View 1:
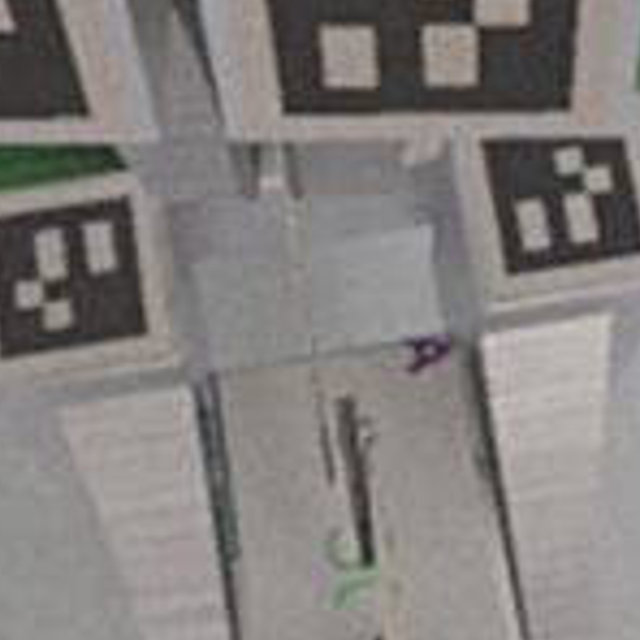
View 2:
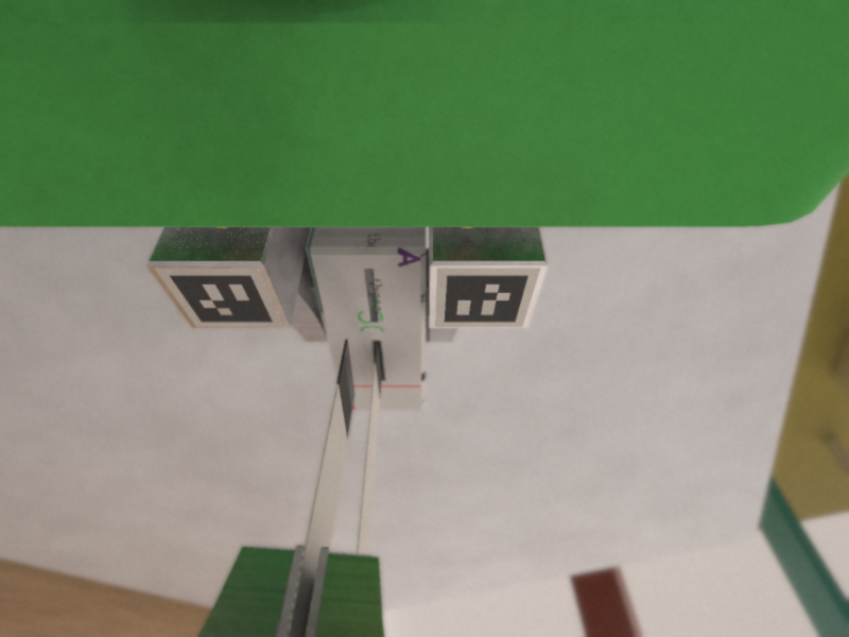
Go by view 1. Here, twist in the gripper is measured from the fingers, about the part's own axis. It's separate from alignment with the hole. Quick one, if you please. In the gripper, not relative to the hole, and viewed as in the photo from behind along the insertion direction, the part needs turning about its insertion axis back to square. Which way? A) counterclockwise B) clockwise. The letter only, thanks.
B

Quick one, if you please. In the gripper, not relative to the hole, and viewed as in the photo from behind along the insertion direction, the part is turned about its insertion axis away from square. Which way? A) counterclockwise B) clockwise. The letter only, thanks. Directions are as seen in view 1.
A

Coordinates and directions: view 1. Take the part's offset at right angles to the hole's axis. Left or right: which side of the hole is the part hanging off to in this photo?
left

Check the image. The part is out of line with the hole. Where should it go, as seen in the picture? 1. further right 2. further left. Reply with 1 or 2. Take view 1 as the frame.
1

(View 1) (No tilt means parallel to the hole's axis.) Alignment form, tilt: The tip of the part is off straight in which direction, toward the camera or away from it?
The tip is off straight by 6.8° toward the camera.

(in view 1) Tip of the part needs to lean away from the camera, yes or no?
Yes

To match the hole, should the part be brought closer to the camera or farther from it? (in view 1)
Closer

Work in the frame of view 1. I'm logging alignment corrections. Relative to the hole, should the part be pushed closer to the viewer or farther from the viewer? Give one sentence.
It should be pushed closer to the viewer.
